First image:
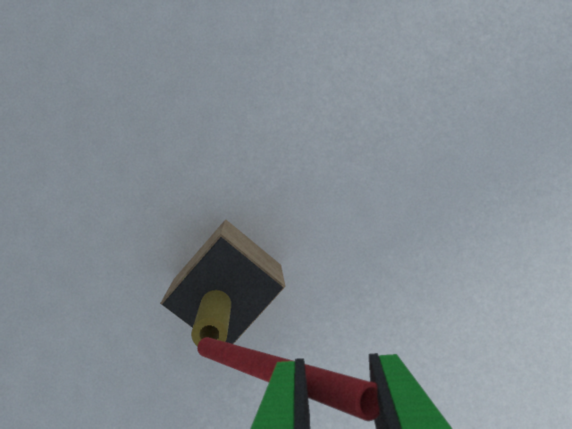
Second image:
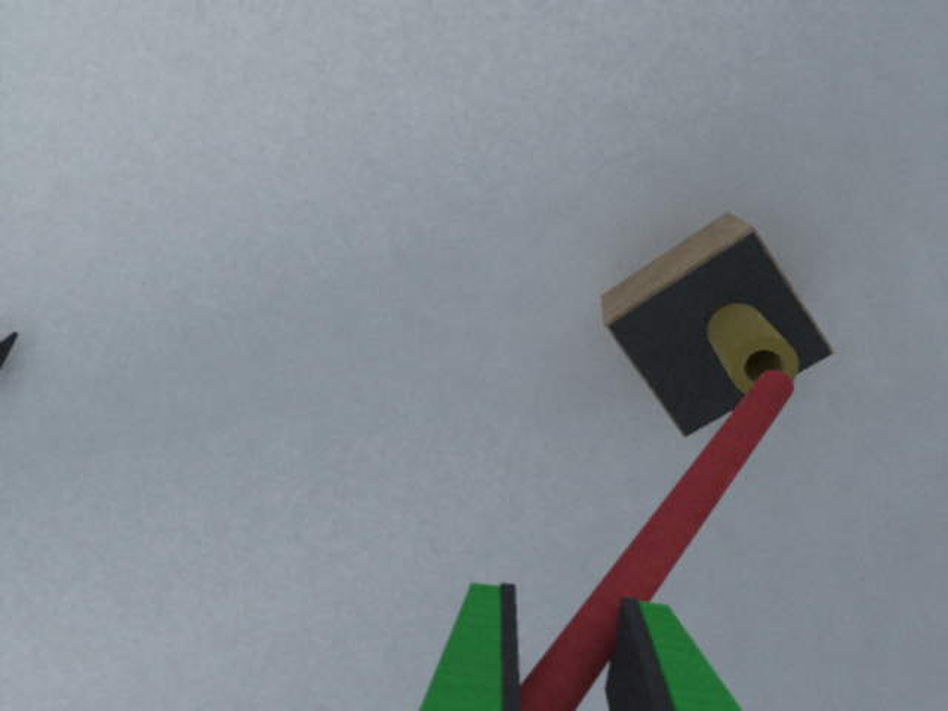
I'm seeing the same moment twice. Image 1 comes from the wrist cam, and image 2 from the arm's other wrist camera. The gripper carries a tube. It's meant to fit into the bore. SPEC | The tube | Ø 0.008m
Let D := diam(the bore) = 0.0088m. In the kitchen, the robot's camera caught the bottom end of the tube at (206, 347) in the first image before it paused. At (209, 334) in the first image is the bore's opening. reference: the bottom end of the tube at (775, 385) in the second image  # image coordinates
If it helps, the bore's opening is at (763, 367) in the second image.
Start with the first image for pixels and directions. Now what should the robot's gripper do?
Tilt the tube's rear end 21.1° left and 25.7° away from the camera, pivoting on its tip. Then slide it straight in.
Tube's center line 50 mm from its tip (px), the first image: (259, 364)
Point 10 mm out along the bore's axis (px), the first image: (206, 345)
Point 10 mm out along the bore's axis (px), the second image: (774, 381)
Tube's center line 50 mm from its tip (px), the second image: (685, 509)
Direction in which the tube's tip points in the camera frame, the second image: [0.62, -0.44, 0.65]
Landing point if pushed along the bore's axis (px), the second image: (763, 368)
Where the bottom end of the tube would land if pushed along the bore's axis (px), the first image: (209, 333)
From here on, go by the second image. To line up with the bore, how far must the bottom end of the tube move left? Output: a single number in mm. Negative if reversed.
0
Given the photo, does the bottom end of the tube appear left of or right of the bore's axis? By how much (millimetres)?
0 mm
